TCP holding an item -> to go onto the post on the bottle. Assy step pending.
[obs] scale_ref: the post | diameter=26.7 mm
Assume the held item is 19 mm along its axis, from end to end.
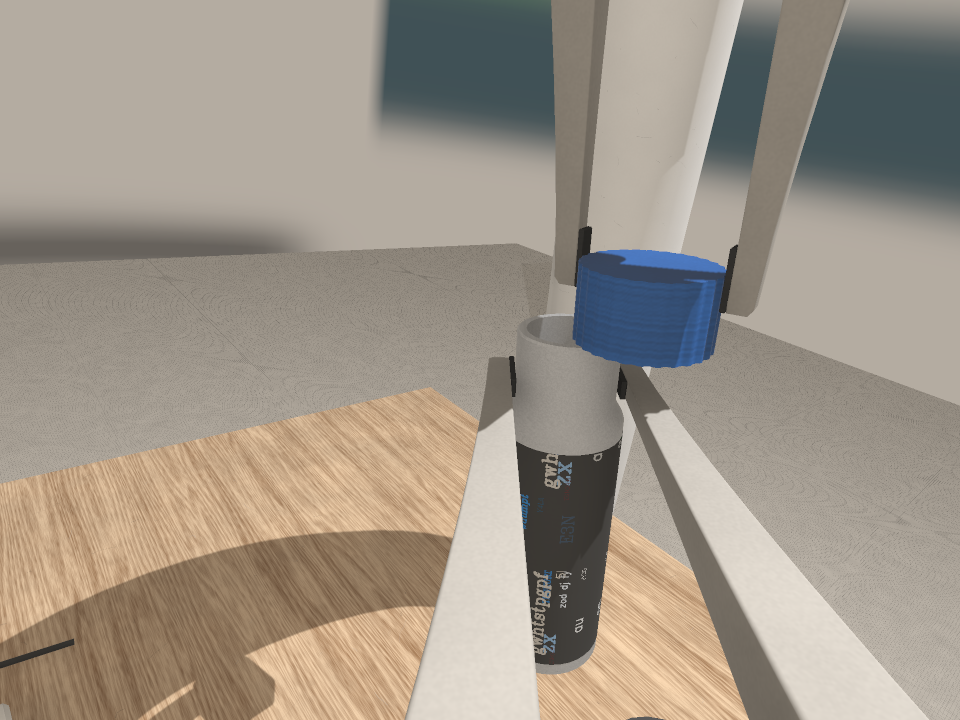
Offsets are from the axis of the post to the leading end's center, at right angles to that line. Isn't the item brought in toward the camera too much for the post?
Yes
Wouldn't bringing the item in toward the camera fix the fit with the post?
No
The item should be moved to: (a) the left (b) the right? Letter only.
a
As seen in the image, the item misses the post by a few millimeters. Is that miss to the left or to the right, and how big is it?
To the right, 17.5 mm
